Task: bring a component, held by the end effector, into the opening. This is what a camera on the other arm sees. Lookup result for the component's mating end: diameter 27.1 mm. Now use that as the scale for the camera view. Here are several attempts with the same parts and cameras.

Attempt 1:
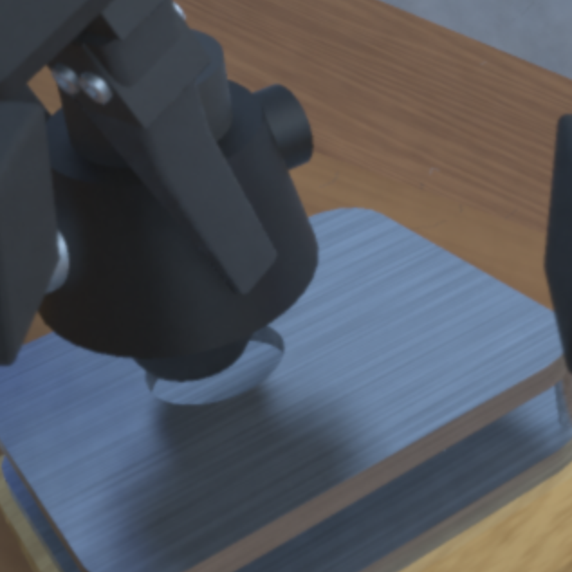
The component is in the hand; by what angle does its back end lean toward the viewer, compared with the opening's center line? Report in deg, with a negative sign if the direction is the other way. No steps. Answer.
8

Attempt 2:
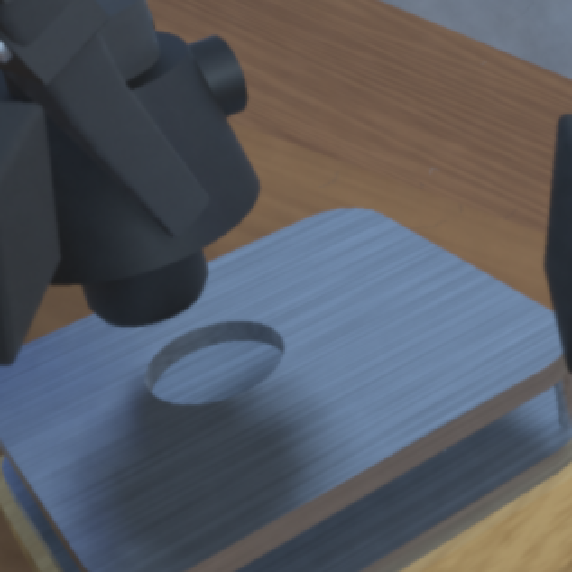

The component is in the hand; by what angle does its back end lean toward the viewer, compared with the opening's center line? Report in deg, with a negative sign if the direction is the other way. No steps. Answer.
0

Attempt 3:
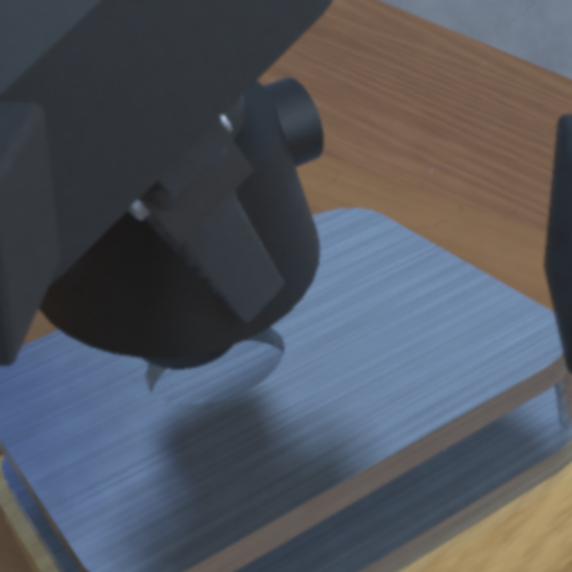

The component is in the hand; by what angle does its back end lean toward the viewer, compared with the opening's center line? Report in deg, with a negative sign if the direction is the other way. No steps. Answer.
15

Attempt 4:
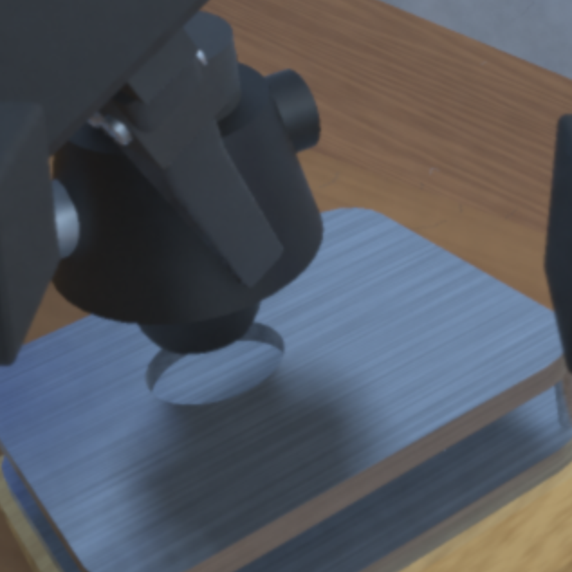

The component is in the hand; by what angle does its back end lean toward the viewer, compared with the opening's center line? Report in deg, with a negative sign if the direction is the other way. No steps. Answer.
6

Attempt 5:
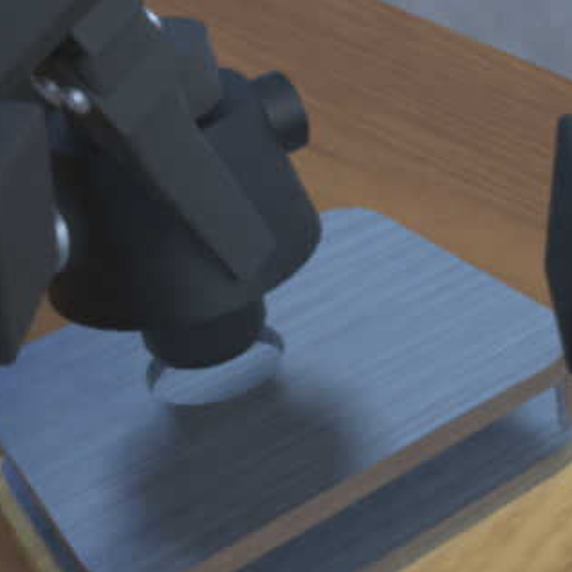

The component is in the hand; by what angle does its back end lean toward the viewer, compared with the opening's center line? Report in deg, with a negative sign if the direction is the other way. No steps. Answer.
0

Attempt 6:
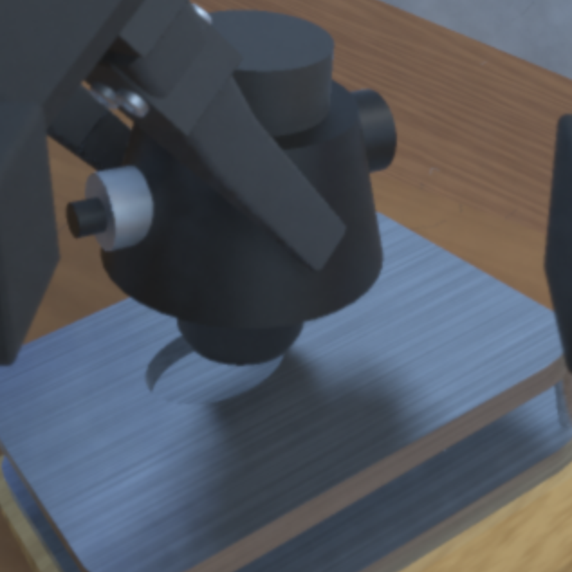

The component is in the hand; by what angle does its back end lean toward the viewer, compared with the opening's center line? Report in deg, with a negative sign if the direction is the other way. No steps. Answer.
5

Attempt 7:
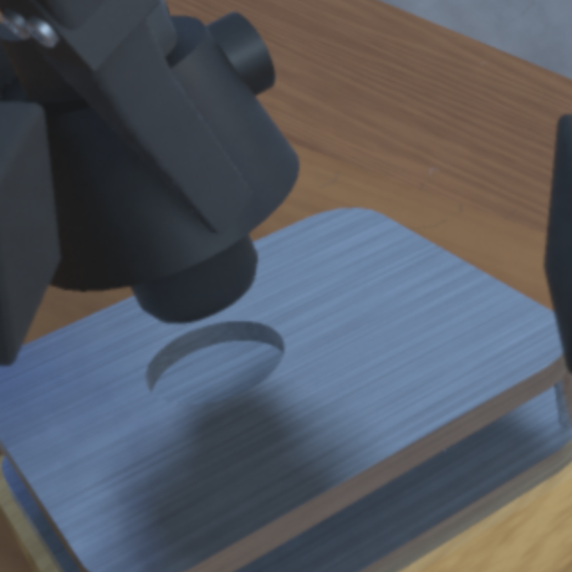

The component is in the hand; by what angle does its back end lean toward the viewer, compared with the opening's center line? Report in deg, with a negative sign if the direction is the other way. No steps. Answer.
0

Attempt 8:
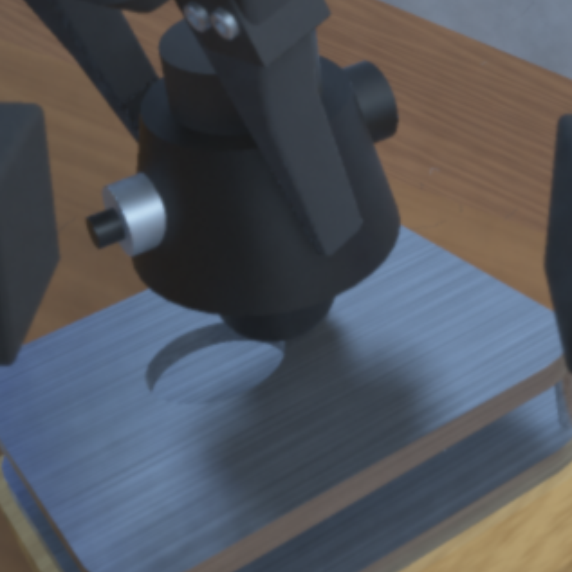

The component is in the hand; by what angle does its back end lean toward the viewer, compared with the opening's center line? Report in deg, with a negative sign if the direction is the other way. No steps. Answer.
8
